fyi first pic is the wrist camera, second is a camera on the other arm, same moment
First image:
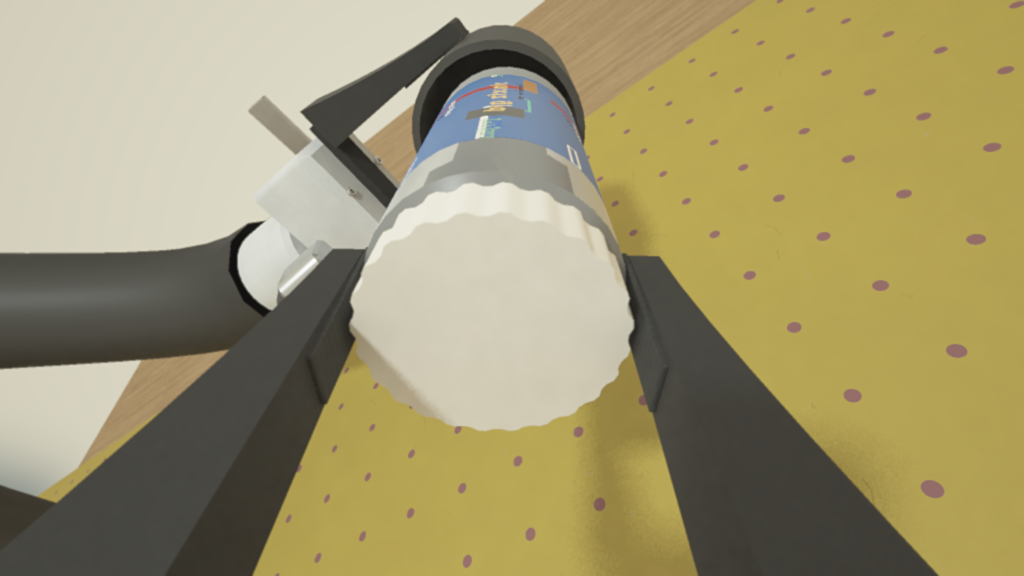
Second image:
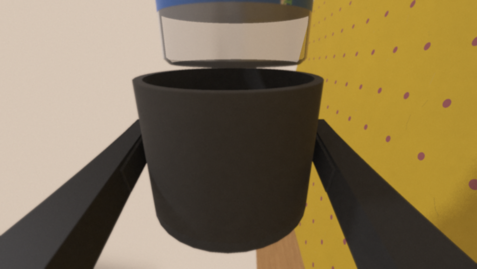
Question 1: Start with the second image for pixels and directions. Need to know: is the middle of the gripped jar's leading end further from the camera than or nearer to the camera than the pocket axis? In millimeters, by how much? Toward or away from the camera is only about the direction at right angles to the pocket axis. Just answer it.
3 mm further
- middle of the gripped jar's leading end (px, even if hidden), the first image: [506, 141]
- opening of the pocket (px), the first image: [498, 136]
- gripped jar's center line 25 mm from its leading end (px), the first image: [505, 162]
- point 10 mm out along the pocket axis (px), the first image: [497, 144]
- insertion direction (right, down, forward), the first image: [0.01, -0.57, 0.82]
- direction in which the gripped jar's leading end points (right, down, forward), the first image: [0.01, -0.57, 0.82]
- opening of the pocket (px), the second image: [229, 75]
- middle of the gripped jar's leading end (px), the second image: [235, 62]
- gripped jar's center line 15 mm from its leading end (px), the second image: [234, 20]
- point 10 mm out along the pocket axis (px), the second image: [229, 48]
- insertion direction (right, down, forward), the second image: [0.00, 0.93, 0.37]
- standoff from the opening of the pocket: 5 mm
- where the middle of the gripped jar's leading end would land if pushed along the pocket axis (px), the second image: [235, 74]
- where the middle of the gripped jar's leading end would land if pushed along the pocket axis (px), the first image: [506, 137]

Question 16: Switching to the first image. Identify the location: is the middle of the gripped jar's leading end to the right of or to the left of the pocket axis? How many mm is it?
3 mm right

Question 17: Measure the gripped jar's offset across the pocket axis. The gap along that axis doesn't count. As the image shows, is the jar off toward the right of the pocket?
Yes
